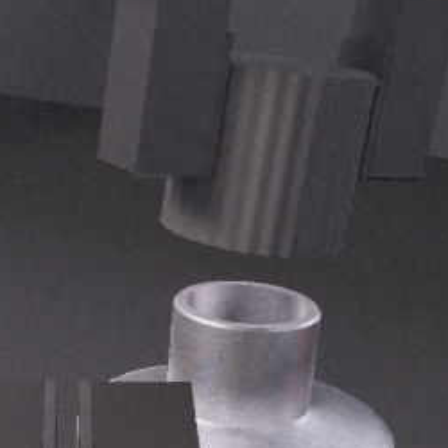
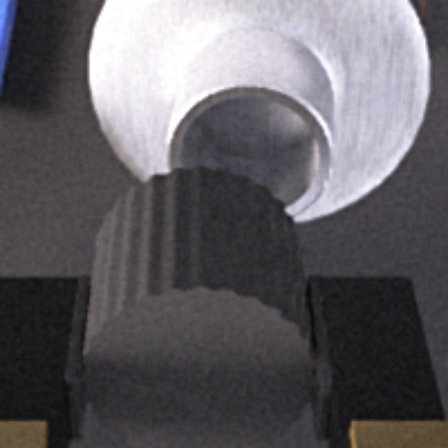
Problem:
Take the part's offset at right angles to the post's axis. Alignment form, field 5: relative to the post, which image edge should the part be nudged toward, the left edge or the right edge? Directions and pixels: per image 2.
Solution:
Right edge

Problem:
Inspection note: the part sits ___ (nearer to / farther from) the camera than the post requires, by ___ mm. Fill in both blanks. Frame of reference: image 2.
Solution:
Farther from, 8.0 mm

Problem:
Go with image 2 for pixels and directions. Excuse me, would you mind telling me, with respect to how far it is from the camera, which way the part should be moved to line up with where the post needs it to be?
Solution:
Nearer the camera

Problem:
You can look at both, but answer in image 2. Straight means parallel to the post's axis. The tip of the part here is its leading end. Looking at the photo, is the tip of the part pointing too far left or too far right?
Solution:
It's pointing too far left.

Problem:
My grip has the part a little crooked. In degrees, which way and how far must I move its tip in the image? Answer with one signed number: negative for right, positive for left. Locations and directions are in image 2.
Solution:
-5°

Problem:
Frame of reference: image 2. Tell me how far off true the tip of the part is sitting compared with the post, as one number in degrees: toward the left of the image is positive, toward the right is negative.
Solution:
5°
